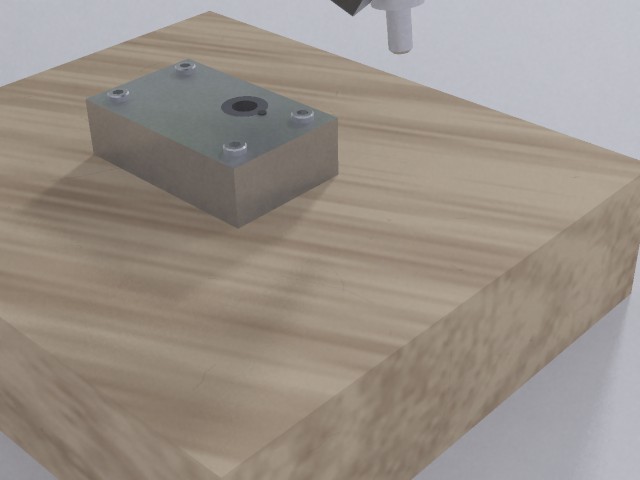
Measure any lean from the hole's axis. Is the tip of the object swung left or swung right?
It's swung right.
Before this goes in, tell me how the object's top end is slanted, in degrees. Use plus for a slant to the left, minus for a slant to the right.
+4.6°
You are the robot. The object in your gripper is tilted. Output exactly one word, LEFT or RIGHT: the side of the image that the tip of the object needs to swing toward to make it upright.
LEFT
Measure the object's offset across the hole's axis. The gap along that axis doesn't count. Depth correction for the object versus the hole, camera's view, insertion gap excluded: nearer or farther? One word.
nearer
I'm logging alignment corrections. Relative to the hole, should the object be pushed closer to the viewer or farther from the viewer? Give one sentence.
It should be pushed closer to the viewer.
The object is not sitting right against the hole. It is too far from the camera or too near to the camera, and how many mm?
Too far from the camera, by 3 mm.
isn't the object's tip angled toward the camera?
yes
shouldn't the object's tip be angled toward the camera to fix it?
no
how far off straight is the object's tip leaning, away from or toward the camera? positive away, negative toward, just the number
-5.6°
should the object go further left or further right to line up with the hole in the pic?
further left
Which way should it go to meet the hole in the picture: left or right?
Left
